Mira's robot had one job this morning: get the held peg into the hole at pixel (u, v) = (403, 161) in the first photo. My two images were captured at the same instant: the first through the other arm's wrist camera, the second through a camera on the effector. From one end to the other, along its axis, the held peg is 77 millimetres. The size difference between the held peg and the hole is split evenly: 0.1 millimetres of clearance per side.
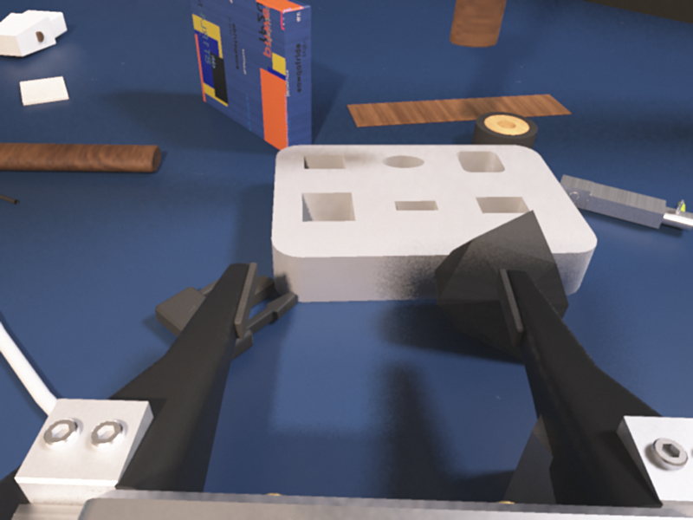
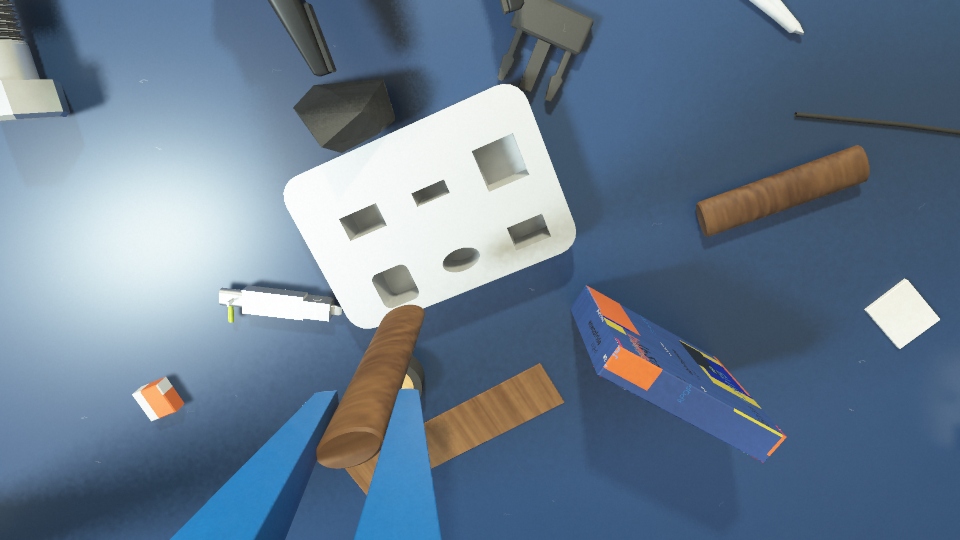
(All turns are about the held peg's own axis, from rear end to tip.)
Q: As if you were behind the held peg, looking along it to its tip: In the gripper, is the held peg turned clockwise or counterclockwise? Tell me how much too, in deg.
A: 24° counterclockwise

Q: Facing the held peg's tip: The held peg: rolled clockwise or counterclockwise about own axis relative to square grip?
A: Clockwise
